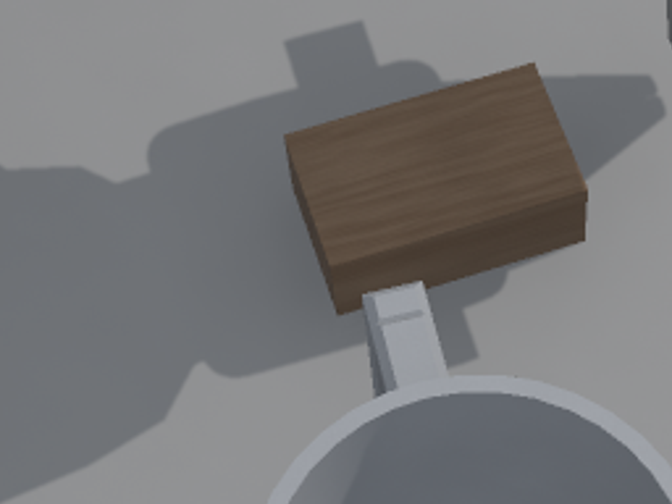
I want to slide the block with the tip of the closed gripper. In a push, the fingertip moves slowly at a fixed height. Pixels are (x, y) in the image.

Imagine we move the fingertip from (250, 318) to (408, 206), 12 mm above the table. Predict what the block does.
It slides along with almost no turn.
